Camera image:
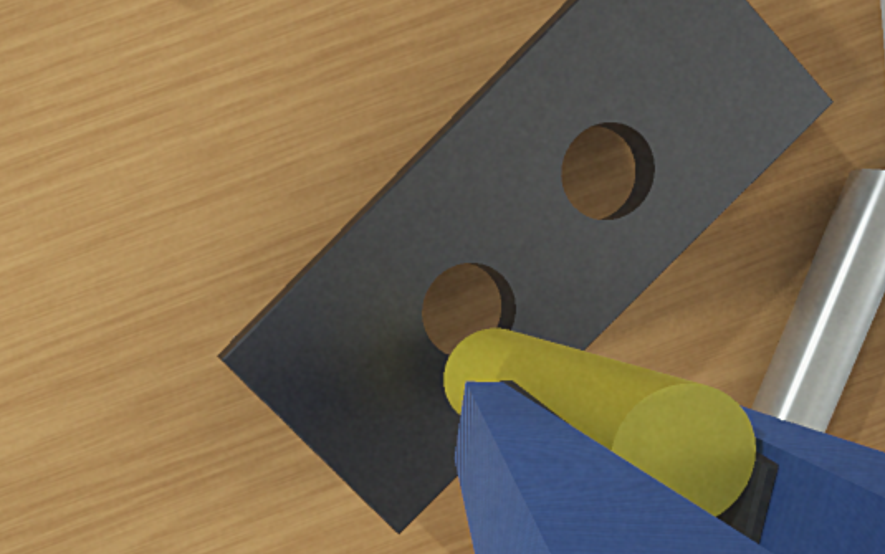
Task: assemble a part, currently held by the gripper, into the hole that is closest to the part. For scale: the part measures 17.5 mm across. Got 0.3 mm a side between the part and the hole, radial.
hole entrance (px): [469, 311]
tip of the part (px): [492, 377]
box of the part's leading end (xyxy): [444, 328, 541, 425]
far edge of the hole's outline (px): [513, 322]
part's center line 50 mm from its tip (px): [655, 444]
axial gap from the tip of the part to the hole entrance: 10.9 mm
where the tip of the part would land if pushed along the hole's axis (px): [467, 368]

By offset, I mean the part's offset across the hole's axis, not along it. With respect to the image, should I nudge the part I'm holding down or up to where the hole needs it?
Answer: up

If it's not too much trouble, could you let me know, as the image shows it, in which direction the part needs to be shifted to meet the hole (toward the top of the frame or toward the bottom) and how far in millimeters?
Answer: Toward the top of the frame, 10.5 mm

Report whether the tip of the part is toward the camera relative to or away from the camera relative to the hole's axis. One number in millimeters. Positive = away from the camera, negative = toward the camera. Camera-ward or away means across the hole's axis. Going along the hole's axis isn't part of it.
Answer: 2.8

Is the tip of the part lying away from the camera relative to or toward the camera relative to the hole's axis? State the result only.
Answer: away

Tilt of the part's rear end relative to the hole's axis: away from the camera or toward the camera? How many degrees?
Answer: toward, 1°

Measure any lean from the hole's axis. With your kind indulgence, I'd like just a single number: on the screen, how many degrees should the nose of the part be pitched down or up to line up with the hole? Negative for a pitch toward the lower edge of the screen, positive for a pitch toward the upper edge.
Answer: -2°

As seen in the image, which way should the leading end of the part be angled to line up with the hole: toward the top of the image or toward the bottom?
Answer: bottom
